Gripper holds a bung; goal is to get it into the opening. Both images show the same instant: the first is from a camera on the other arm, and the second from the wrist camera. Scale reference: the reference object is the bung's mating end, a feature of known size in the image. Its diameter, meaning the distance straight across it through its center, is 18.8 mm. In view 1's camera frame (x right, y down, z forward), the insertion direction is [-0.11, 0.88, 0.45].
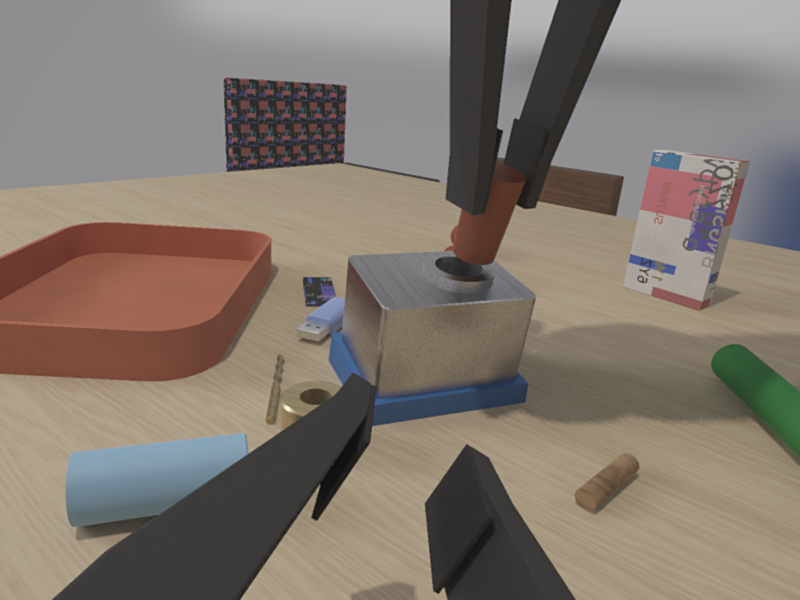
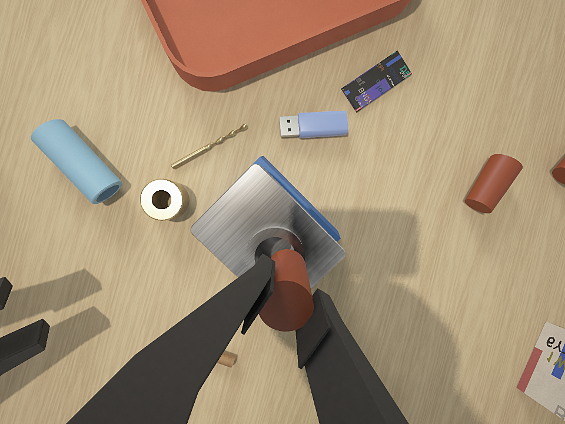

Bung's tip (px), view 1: (473, 254)
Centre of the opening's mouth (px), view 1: (459, 266)
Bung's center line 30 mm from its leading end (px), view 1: (495, 183)
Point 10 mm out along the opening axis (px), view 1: (463, 242)
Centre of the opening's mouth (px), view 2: (275, 257)
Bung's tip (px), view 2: (287, 266)
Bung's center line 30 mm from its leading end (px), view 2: (285, 299)
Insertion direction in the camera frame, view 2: [-0.02, -0.11, 0.99]
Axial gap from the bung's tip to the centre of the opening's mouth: 4.3 mm
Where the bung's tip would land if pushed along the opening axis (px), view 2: (286, 264)
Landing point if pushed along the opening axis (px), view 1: (471, 263)
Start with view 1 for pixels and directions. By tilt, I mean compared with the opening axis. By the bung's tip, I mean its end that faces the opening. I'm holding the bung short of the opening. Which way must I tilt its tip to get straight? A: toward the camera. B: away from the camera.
A
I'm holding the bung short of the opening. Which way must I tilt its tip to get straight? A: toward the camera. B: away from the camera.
A
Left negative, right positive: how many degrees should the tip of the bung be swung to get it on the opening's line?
6°
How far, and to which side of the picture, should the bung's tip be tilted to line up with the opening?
6° to the right
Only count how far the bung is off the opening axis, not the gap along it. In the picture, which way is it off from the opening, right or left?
right
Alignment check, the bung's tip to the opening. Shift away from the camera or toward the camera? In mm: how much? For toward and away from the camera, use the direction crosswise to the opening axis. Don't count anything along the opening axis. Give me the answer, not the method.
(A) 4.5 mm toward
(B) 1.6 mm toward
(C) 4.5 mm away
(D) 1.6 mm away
A
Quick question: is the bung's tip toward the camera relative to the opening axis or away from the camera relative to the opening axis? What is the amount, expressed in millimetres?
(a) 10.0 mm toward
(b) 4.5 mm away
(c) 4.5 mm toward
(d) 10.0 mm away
b
